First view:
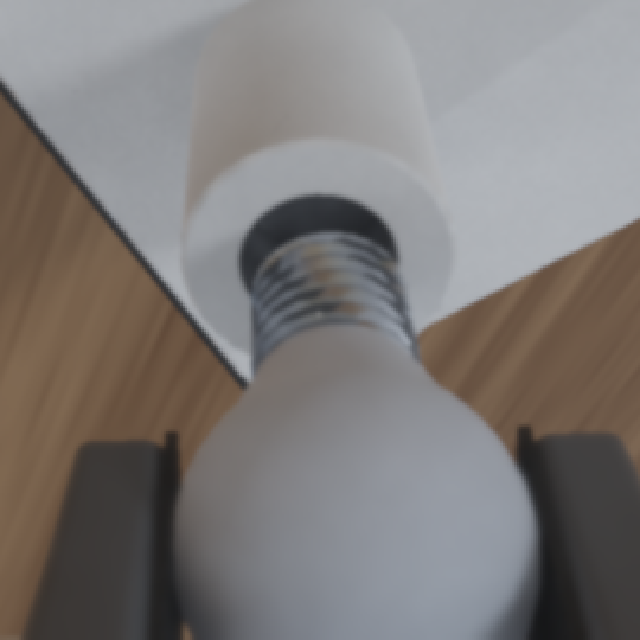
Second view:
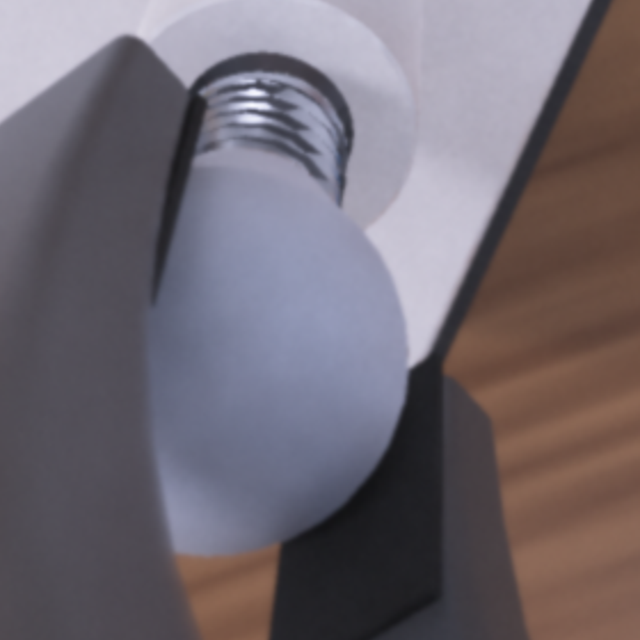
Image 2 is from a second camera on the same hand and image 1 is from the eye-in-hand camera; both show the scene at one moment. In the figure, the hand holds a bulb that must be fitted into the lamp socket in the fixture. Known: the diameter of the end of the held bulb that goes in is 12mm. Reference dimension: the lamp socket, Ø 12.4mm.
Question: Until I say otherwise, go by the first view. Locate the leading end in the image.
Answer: (328, 295)
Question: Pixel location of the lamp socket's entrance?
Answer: (318, 262)
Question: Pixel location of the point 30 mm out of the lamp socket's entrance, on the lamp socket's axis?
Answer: (341, 555)
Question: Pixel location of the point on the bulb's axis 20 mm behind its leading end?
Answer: (346, 483)
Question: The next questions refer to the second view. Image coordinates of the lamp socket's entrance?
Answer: (265, 131)
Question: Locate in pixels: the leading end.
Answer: (262, 144)
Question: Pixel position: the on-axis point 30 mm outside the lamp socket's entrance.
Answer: (214, 383)
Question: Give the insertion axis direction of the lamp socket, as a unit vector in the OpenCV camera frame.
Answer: [0.00, -0.41, 0.91]
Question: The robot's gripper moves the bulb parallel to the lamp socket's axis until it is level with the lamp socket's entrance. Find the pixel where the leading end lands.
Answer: (267, 120)
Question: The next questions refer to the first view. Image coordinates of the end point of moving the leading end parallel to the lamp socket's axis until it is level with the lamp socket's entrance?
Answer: (326, 269)
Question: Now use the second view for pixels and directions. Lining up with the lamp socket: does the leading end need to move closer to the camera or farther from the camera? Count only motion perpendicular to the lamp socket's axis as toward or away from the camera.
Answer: Farther
